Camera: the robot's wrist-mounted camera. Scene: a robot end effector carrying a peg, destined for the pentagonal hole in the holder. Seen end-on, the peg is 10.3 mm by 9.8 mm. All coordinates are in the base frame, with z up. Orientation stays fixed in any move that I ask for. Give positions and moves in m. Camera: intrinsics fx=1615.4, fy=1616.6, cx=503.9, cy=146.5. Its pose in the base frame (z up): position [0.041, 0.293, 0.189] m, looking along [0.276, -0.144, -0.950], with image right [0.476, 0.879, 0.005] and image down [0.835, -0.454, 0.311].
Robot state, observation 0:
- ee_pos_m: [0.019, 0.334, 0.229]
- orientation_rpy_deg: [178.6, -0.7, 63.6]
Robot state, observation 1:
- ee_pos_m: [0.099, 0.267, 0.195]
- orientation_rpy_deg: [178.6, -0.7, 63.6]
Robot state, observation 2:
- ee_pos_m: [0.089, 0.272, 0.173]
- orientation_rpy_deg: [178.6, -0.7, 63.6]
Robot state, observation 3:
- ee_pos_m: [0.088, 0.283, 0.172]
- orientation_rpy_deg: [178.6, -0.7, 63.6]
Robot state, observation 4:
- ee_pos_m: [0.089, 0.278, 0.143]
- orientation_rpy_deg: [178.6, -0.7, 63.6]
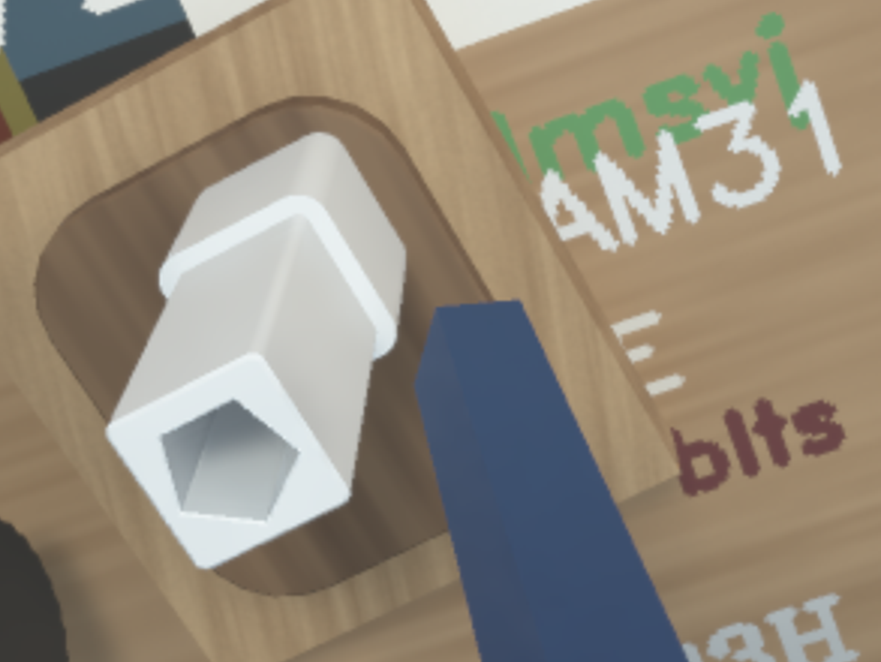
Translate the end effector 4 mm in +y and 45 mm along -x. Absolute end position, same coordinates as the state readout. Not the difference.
[0.044, 0.282, 0.143]

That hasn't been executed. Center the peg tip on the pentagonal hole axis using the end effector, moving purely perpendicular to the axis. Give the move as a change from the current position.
[0.002, -0.025, 0.000]
